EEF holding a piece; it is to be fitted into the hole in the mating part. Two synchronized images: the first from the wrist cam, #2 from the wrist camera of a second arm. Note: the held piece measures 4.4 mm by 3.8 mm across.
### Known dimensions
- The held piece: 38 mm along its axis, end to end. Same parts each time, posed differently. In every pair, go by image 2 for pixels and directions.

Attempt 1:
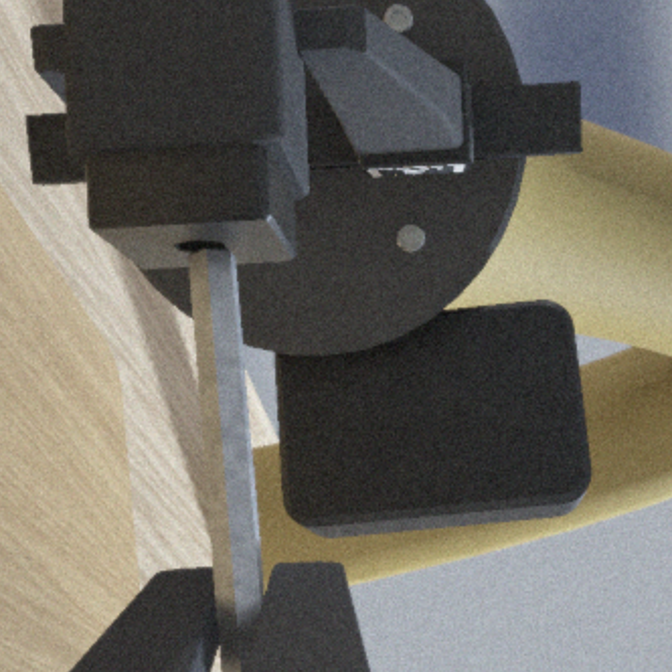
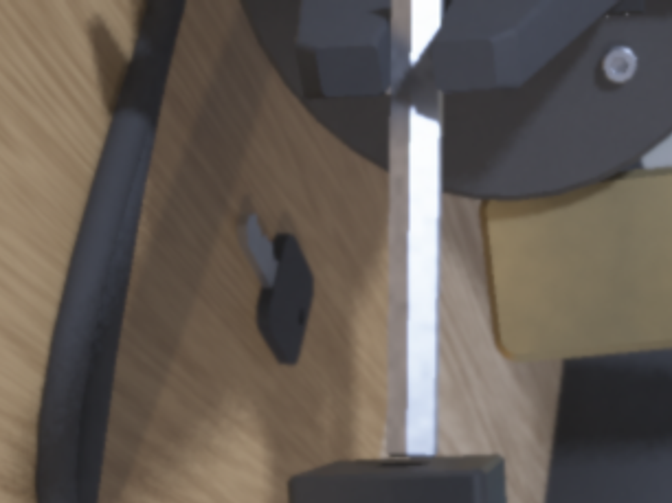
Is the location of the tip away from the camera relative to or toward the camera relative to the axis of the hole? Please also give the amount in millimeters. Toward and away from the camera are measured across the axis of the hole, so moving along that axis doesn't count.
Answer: Toward, 1 mm
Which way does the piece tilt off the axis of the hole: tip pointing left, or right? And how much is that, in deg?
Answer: Left, 4 degrees
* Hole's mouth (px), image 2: (403, 464)
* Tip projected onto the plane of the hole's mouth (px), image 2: (412, 464)

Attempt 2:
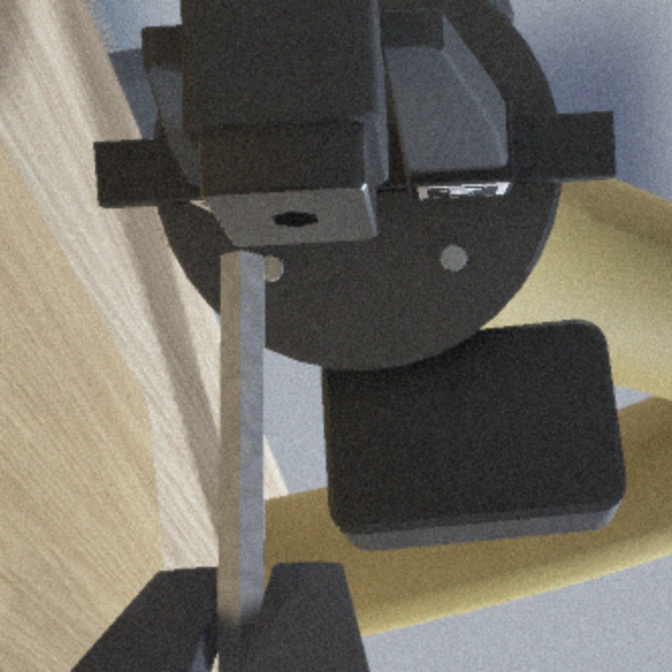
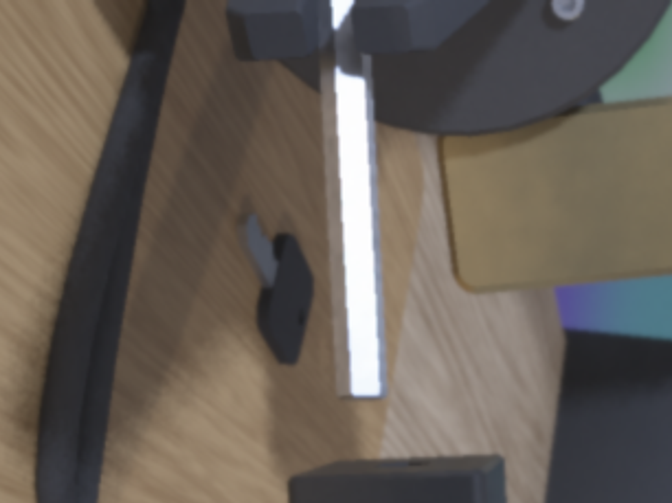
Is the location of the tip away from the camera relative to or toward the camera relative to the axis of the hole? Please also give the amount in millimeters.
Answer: Away, 6 mm
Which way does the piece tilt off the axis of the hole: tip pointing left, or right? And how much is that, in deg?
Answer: Left, 1 degree
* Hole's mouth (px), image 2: (403, 464)
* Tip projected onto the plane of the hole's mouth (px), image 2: (366, 460)

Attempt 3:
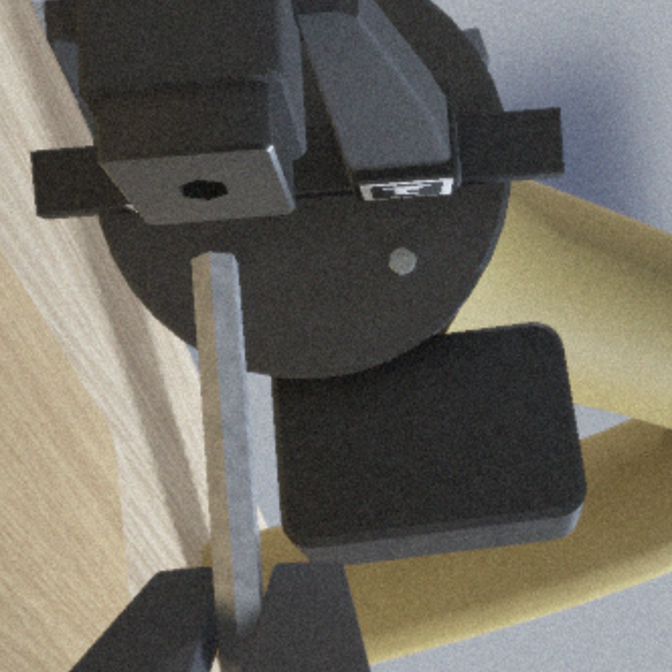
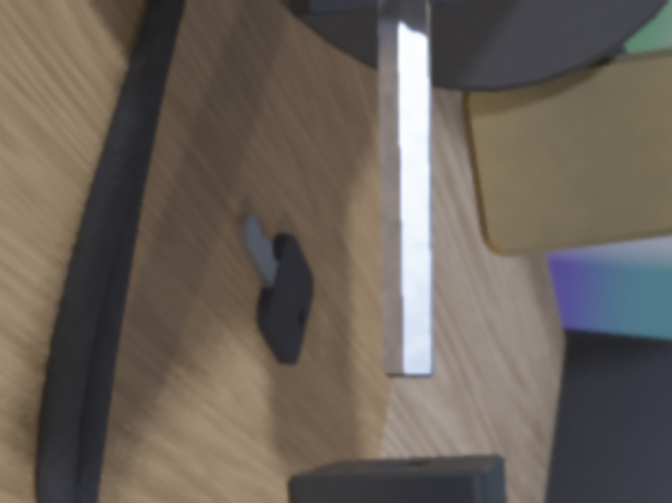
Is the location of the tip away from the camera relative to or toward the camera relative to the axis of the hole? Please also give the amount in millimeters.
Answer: 0 mm
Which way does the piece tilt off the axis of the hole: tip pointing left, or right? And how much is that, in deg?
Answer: Left, 3 degrees
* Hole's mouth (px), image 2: (403, 464)
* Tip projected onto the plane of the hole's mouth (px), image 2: (414, 463)

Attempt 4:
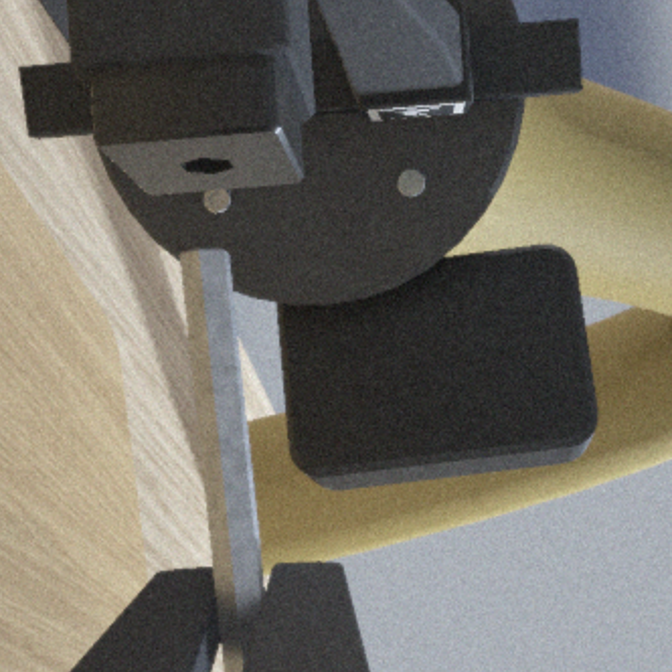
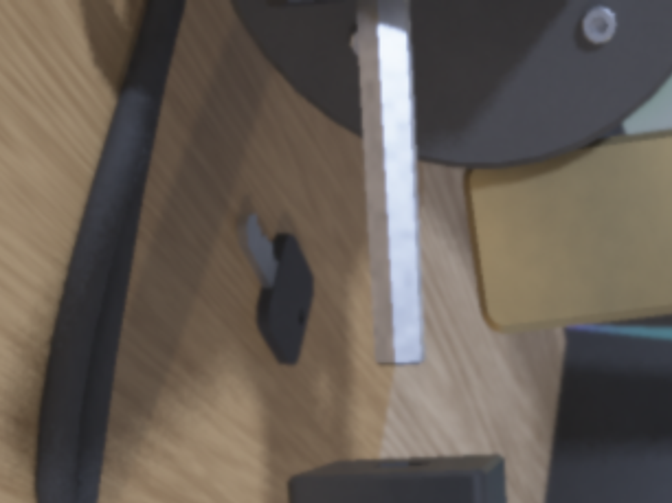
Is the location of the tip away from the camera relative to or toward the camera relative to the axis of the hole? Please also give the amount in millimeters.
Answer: Away, 3 mm
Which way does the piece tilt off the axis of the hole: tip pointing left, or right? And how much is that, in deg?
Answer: Left, 1 degree
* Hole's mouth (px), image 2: (403, 464)
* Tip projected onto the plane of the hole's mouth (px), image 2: (406, 461)

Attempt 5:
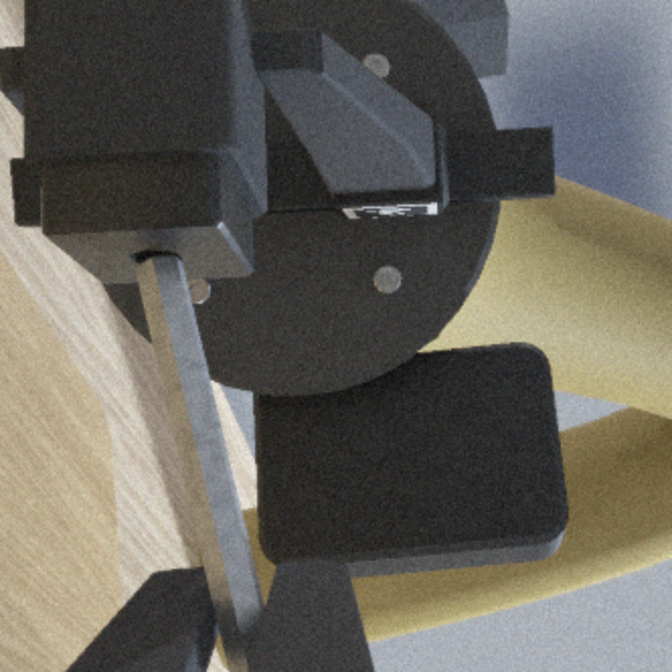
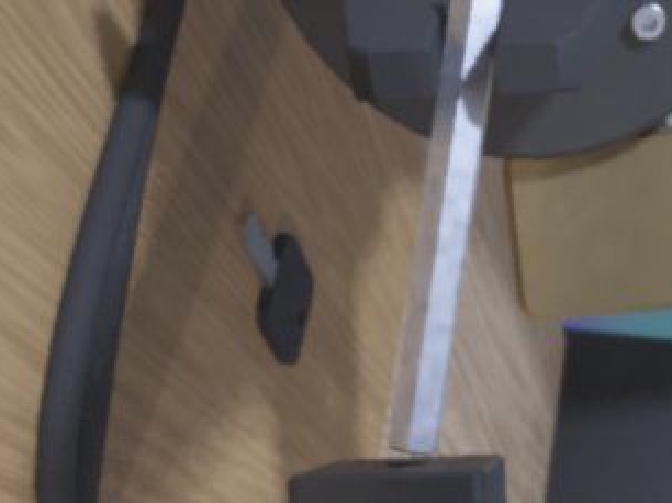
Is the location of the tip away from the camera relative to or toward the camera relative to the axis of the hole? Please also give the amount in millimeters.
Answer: Away, 1 mm
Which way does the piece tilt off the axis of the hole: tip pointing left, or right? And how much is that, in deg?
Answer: Left, 12 degrees
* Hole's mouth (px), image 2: (403, 464)
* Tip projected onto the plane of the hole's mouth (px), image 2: (412, 462)

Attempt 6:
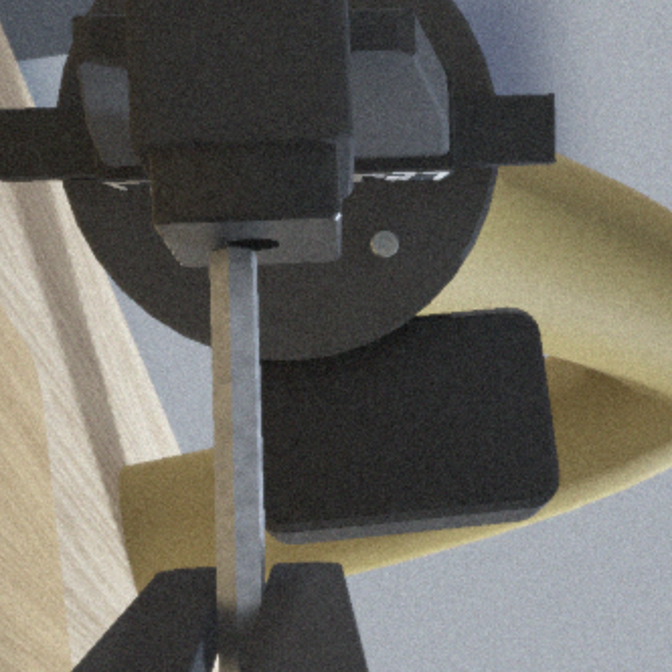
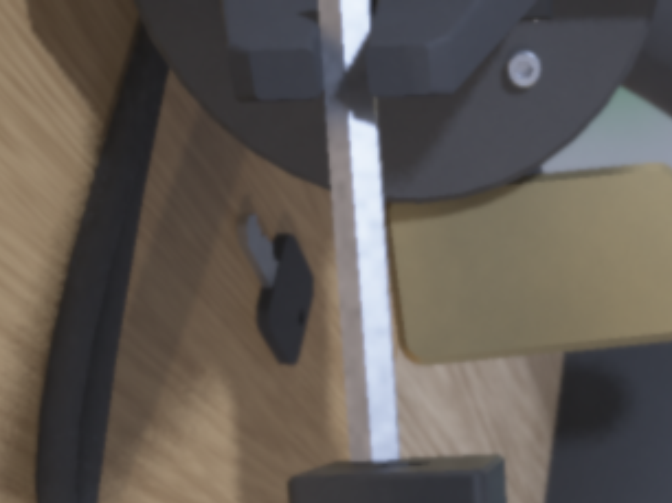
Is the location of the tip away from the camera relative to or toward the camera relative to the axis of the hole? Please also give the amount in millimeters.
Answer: Toward, 1 mm
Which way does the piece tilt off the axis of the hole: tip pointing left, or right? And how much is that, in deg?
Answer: 0 degrees
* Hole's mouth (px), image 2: (403, 464)
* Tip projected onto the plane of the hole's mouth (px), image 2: (376, 466)
